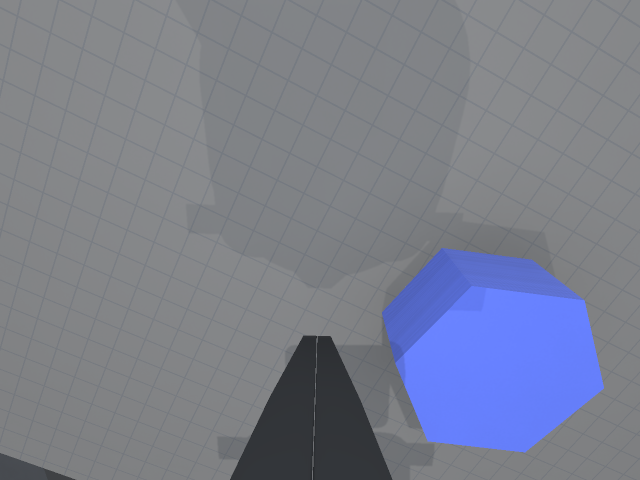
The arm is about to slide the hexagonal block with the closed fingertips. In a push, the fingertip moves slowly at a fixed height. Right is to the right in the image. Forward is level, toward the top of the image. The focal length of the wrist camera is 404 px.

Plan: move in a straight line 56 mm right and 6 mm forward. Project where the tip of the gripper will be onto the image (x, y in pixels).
(497, 326)

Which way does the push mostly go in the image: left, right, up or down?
right

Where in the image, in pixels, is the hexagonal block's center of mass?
(482, 346)

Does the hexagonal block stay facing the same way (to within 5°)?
No

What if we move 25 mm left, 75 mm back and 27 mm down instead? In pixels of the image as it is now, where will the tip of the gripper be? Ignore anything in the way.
(262, 453)

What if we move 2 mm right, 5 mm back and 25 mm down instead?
(323, 315)
